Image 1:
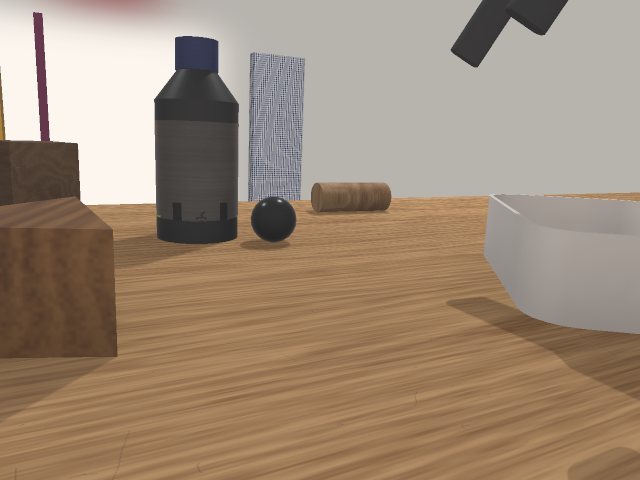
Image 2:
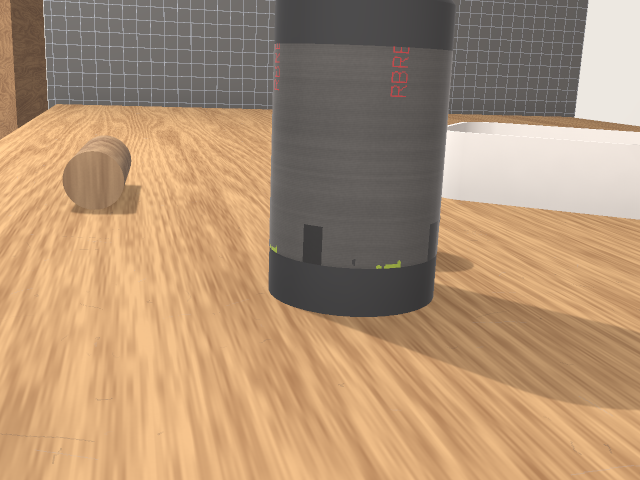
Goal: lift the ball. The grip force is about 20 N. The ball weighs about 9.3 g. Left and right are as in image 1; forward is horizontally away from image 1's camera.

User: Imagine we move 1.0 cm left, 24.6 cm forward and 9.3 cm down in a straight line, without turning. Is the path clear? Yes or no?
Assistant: Yes
